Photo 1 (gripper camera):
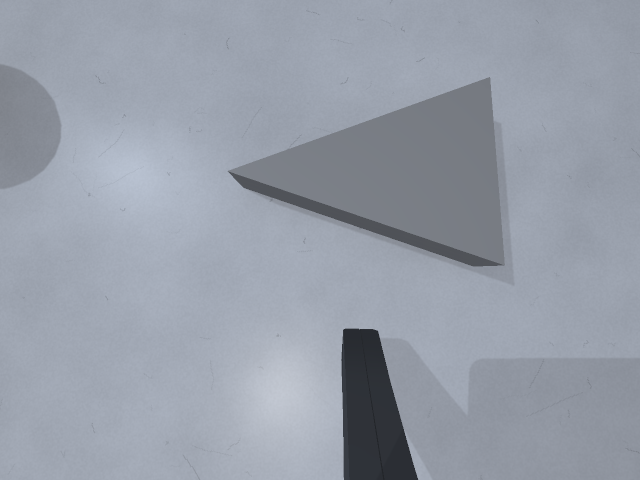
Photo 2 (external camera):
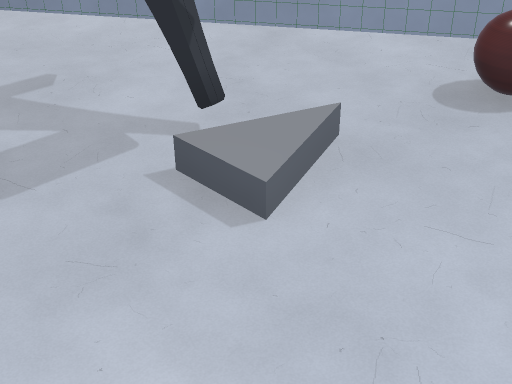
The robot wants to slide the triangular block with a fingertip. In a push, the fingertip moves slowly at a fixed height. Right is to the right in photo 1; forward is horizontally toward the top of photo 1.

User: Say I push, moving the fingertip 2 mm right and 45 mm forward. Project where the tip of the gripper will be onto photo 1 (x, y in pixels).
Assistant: [364, 183]

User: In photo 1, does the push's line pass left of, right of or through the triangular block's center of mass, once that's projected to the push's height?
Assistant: Left of it

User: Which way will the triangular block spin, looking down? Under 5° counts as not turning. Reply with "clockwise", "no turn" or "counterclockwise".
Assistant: clockwise

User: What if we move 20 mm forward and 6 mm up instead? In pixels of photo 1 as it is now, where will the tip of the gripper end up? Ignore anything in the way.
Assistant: [360, 269]

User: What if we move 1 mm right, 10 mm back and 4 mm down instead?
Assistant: [360, 375]

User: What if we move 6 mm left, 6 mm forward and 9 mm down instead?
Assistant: [335, 315]
